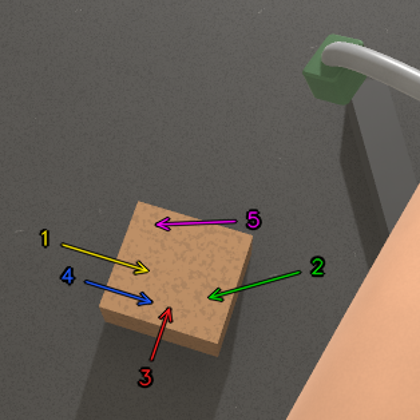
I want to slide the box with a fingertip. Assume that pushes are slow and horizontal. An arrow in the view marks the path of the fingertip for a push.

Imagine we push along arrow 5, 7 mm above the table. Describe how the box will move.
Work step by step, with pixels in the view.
The push goes from (235, 221) to (157, 224).
In the view, it goes mostly left.
The center of mass is at (178, 279). Projected to the push's height, it's at (178, 284).
The push's line passes above the center of mass.
Pushing left, above the center of mass, turns it counterclockwise.
Answer: It slides, and turns counterclockwise by about 15° (seen from above).
